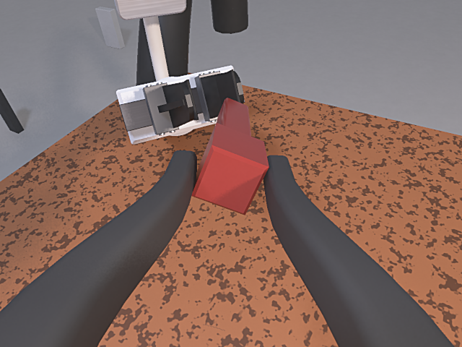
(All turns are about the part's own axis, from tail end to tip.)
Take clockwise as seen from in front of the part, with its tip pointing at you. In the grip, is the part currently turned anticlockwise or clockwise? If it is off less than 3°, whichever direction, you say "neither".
anticlockwise

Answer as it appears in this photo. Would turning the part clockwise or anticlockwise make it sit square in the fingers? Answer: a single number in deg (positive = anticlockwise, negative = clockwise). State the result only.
19

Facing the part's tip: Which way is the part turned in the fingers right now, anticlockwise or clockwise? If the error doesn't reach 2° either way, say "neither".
anticlockwise

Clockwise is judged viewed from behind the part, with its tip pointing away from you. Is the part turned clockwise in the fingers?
yes
